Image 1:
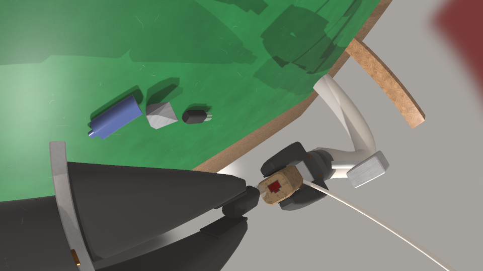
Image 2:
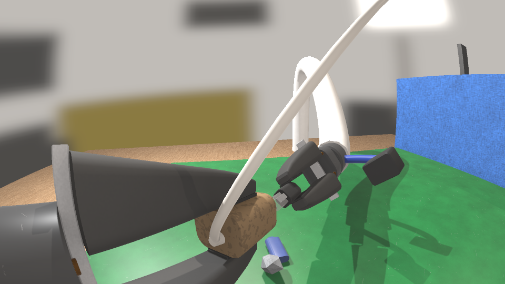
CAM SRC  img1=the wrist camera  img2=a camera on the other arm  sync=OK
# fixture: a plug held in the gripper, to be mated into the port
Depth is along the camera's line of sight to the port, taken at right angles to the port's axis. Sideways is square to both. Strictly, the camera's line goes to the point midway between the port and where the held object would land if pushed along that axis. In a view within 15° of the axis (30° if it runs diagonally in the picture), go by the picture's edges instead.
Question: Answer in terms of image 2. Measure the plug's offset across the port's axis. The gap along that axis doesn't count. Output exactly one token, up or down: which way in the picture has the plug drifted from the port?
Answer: down
